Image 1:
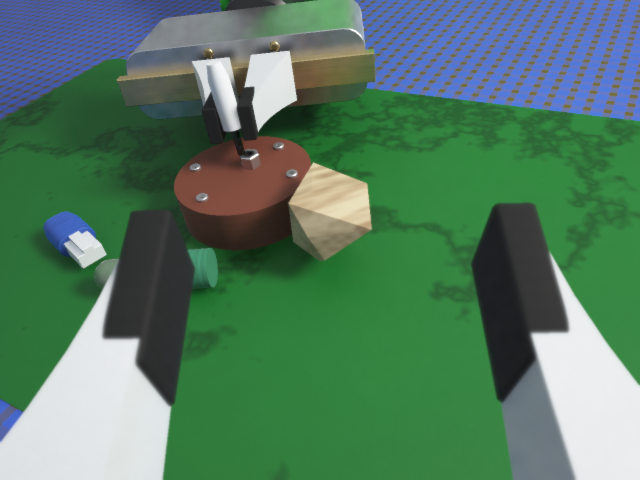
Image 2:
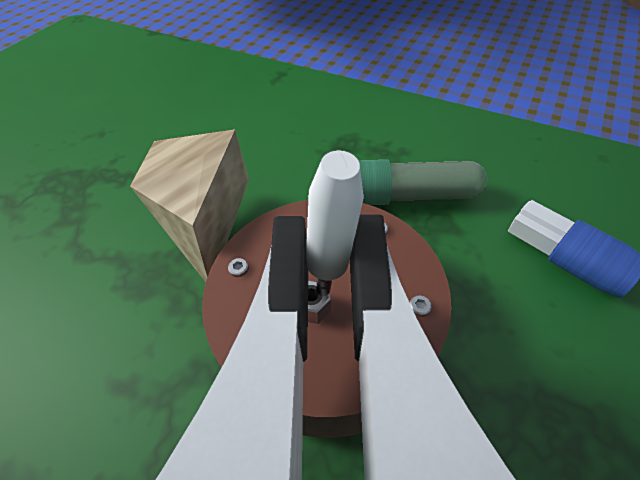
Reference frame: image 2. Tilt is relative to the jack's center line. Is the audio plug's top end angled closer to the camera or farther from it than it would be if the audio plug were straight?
It's angled closer to the camera.

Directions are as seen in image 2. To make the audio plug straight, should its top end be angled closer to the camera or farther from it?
It should be angled farther from the camera.

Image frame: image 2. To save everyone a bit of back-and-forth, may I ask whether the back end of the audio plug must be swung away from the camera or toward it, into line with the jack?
Away

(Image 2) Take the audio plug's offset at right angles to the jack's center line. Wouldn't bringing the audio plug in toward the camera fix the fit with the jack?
Yes

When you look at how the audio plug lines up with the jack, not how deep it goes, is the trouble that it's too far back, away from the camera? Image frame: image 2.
Yes

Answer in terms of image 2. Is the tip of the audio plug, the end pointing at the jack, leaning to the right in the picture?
No

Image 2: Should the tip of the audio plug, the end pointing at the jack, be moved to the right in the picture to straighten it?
Yes

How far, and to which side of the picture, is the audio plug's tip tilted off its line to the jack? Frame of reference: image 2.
4° to the left

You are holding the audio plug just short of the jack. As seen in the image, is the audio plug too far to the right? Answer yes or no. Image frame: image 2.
Yes

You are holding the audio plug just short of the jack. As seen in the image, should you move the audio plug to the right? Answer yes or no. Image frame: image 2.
No
